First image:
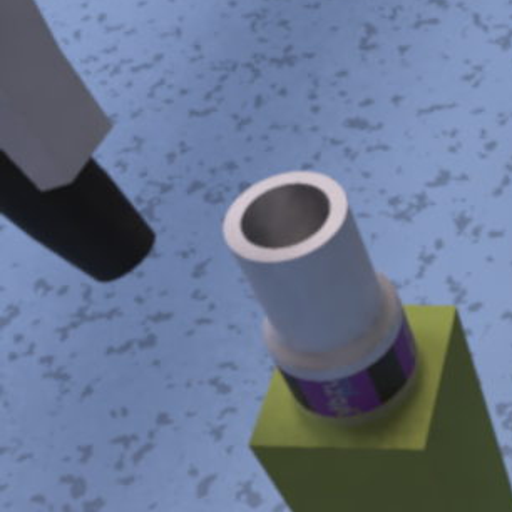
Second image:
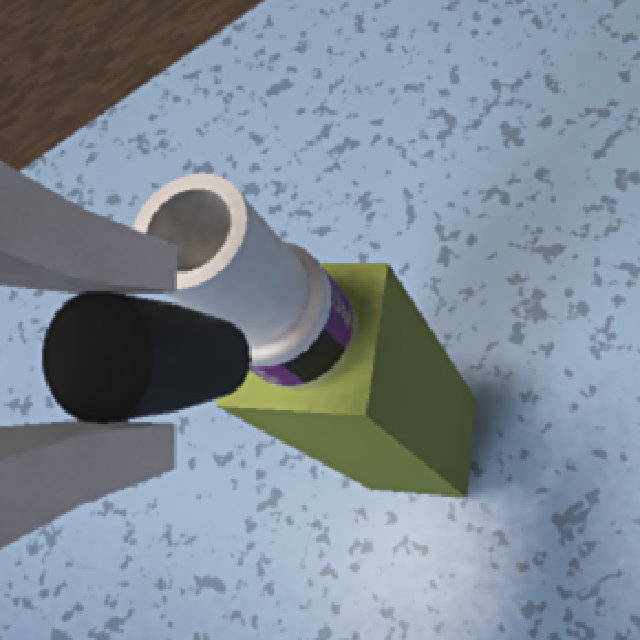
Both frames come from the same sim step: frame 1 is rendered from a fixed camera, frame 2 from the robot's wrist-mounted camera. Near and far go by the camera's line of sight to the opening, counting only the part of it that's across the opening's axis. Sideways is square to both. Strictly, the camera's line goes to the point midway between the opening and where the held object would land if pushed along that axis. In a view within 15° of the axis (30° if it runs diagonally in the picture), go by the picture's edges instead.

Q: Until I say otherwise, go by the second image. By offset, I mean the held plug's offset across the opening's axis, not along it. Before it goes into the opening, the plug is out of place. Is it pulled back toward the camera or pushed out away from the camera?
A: Pulled back
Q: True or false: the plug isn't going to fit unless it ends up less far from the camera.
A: False
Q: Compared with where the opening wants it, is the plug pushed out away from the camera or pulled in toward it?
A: Pulled in
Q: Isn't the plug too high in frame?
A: No
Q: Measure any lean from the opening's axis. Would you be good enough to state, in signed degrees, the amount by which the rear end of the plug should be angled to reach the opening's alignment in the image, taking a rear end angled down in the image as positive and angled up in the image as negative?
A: -16°
